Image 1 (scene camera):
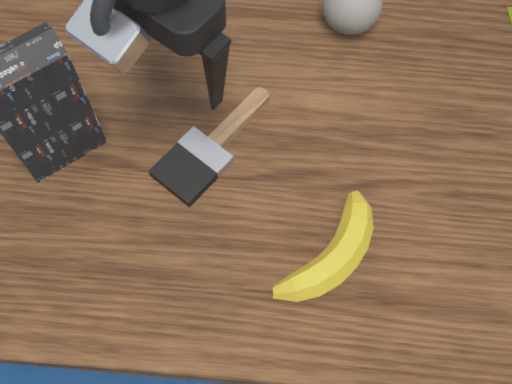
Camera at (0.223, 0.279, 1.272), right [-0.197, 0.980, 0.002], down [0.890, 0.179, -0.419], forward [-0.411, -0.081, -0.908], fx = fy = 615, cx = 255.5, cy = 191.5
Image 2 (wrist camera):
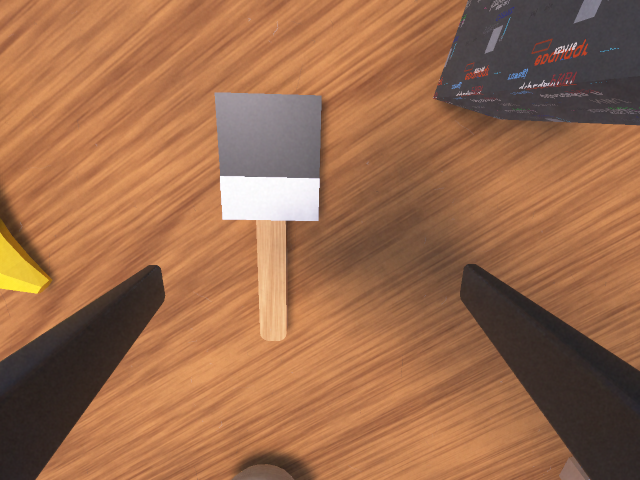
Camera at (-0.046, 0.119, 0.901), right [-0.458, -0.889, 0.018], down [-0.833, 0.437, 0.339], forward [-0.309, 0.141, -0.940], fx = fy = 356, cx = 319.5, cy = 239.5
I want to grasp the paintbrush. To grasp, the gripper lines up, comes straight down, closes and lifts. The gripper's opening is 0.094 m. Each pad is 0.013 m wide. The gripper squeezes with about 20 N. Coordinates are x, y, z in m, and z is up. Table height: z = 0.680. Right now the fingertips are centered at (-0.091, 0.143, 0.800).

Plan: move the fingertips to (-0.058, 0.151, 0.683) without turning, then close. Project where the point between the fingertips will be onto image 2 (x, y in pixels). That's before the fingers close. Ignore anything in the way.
(275, 155)

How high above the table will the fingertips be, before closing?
0.003 m

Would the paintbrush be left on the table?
No

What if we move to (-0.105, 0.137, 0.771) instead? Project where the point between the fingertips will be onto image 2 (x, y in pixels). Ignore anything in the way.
(342, 271)

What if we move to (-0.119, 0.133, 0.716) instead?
(352, 248)
